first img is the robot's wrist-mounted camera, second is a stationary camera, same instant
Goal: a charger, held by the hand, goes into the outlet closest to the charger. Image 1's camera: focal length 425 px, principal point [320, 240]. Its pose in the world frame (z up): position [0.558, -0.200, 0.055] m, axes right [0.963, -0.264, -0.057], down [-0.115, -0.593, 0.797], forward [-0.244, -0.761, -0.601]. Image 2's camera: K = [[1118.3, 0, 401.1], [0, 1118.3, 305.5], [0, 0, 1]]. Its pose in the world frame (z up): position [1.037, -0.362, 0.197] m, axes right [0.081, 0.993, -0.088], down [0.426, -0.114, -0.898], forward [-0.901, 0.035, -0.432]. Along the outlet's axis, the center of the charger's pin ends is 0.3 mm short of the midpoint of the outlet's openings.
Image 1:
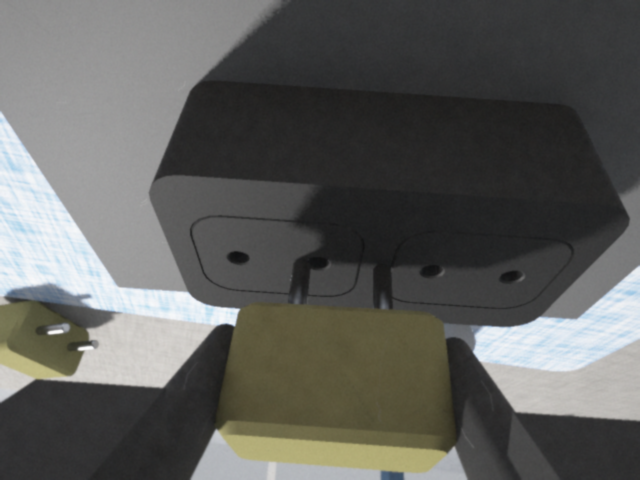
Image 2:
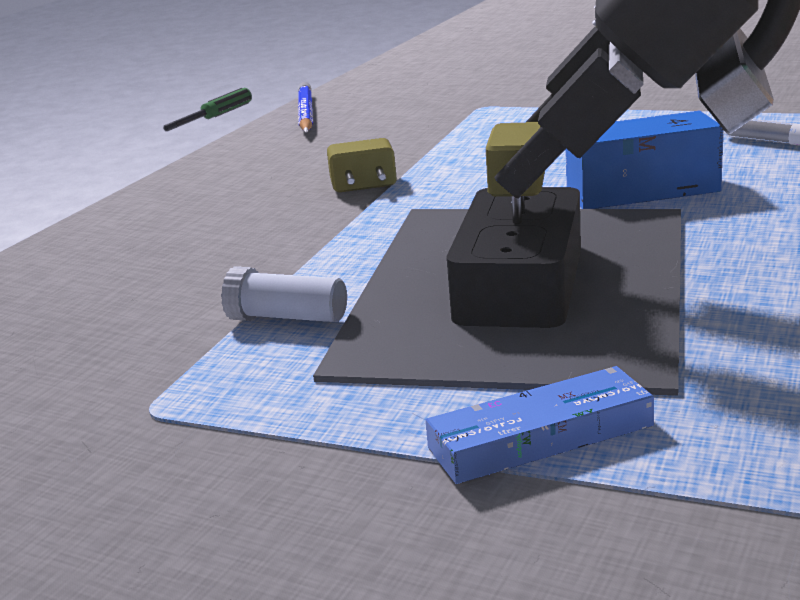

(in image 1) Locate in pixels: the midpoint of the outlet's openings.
[278, 261]

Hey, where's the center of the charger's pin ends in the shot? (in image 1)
[341, 266]

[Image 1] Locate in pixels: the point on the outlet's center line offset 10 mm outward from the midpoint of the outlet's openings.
[273, 298]

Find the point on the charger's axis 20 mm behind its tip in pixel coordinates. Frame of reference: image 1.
[338, 345]

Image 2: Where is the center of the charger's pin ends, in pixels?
[518, 215]

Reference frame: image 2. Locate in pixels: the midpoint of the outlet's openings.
[522, 205]

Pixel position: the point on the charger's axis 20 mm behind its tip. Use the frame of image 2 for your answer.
[517, 176]

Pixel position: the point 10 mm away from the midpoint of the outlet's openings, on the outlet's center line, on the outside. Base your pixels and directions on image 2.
[521, 185]

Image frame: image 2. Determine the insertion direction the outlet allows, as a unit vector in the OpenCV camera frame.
[0.09, 0.90, 0.43]

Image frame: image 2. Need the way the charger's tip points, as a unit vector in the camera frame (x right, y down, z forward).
[0.08, 0.90, 0.42]

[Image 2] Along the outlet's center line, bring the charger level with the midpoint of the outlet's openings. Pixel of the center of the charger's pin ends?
[518, 216]

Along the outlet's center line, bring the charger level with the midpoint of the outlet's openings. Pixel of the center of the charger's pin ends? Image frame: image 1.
[341, 264]

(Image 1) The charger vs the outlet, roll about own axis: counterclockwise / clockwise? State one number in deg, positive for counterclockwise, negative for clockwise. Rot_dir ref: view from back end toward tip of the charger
3

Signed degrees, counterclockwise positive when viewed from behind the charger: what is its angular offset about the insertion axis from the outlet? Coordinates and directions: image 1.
+3

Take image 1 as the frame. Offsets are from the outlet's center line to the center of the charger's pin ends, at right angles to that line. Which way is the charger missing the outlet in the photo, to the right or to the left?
It's missing it to the right.

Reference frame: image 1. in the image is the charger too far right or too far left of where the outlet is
too far right

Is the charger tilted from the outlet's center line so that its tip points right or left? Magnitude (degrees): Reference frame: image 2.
0°

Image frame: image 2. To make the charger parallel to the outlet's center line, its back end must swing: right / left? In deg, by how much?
0°
